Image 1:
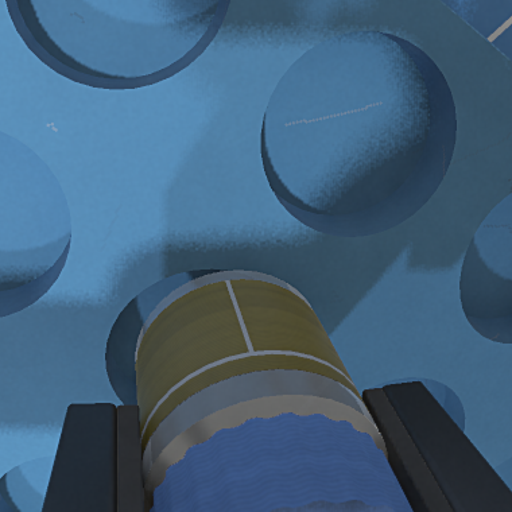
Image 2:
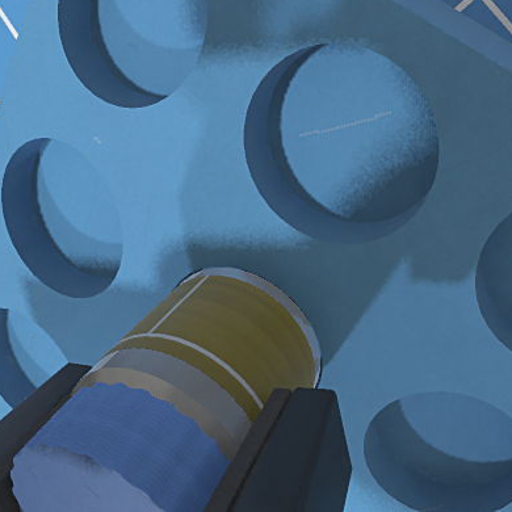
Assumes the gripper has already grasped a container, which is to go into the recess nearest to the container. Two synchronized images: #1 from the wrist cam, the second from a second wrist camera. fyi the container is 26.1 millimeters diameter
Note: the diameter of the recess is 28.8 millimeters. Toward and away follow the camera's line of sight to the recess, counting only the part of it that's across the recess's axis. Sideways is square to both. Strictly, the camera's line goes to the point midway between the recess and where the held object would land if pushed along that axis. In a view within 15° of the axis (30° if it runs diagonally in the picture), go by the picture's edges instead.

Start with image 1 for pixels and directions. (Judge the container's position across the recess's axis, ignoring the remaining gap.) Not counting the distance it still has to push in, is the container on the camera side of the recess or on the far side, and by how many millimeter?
On the camera side, 2.5 mm.
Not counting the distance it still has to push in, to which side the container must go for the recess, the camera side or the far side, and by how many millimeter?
To the far side, 2.5 mm.
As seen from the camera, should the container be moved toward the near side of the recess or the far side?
far
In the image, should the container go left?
Yes
